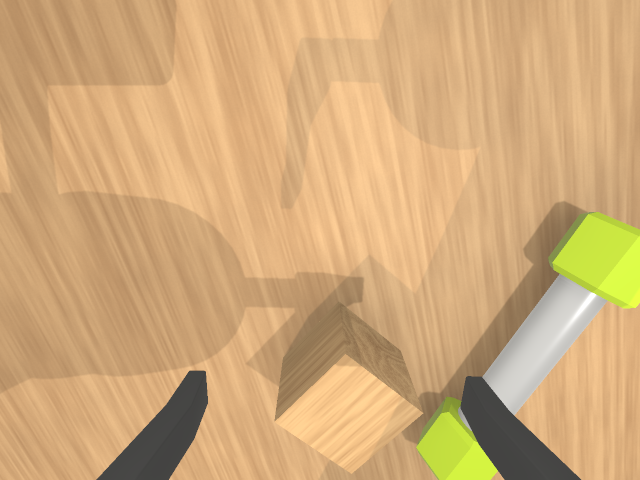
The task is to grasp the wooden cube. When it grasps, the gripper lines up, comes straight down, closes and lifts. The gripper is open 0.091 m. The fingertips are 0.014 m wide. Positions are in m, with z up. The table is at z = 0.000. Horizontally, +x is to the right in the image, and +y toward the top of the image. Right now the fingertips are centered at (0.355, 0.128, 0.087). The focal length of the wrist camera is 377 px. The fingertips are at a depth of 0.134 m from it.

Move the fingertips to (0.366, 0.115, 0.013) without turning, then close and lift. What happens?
It slips out as the fingers close.

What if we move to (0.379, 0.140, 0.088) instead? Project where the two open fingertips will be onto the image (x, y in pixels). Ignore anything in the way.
(274, 359) and (536, 365)
